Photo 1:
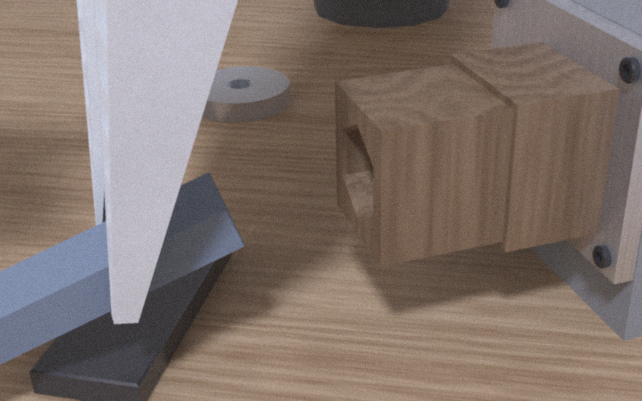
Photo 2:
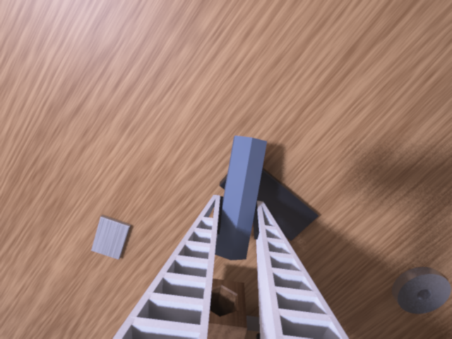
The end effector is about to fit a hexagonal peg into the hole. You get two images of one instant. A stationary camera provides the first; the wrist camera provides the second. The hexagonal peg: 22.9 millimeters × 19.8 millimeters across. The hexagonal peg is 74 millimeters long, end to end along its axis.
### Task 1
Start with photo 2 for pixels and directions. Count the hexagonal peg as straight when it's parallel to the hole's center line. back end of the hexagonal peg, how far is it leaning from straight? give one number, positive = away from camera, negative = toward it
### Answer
+19°
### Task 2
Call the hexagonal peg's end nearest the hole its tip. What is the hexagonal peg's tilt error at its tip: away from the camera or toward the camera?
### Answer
The tip is off by 19° toward the camera.
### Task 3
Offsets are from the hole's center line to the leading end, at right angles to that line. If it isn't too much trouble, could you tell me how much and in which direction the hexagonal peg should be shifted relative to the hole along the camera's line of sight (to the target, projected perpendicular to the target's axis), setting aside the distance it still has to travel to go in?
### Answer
4 mm toward the camera
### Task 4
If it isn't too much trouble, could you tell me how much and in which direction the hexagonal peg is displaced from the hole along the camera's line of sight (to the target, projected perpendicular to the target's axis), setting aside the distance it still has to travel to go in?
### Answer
4 mm away from the camera
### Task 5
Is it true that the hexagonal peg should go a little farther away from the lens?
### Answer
No
